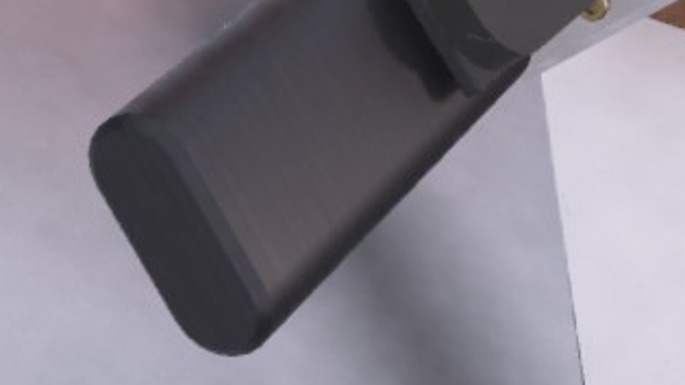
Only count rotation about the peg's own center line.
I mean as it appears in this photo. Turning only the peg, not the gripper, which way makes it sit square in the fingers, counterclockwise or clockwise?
counterclockwise
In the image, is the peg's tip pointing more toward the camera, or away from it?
toward
